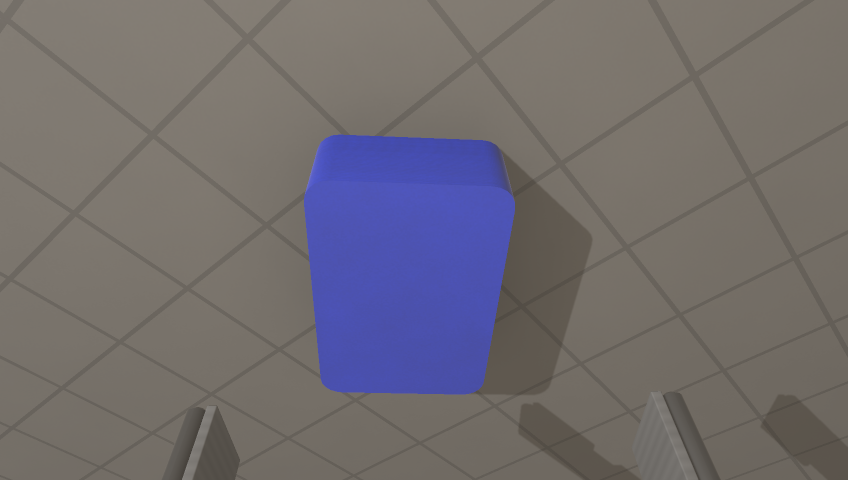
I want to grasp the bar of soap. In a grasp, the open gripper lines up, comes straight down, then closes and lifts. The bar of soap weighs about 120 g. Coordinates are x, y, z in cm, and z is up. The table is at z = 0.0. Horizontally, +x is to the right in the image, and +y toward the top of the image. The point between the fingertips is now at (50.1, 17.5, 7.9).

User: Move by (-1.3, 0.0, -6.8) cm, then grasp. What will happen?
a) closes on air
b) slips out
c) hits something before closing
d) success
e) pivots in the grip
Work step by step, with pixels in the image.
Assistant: Open fingertips: (243, 254) and (536, 244)
Their height above the table: 1.0 cm
Way in: clear.
The fingers overlap it by 1.7 cm from their tips.
Width at the pads: 5.9 cm
Once gripped, the pads press on it head-on.
Weight: about 120 g
Center of mass: (406, 276), 1.0 cm horizontally from the middle of where it's gripped
The pads can hold that.
Answer: d
